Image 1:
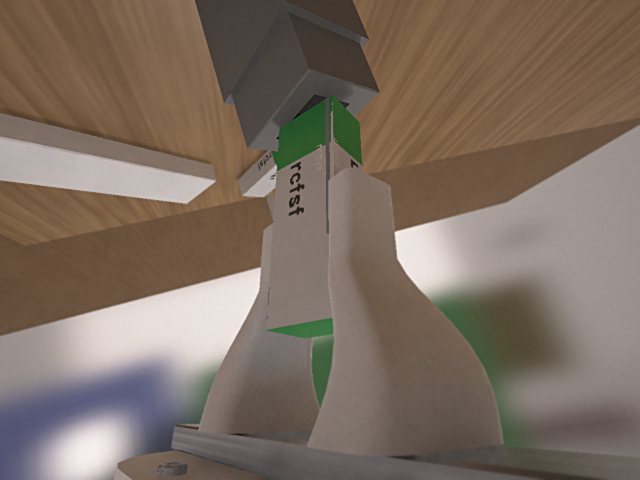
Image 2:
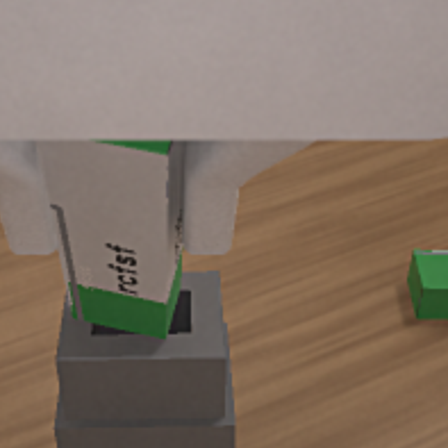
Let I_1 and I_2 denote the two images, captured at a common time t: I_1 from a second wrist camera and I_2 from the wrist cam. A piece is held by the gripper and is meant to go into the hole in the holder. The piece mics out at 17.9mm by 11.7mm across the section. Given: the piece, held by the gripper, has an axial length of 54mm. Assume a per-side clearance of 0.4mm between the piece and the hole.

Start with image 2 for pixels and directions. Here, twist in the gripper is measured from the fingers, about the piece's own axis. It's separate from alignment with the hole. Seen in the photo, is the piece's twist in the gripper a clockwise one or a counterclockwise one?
It's a clockwise twist.

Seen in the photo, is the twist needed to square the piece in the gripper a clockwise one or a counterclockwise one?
It's a counterclockwise twist.

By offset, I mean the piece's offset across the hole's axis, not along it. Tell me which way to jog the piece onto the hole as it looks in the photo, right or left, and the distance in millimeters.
Right, 2.7 millimeters

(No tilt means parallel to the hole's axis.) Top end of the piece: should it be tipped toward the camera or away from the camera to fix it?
away

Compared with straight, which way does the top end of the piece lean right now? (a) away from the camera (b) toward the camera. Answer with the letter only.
b

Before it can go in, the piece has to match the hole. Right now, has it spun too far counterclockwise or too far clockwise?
clockwise
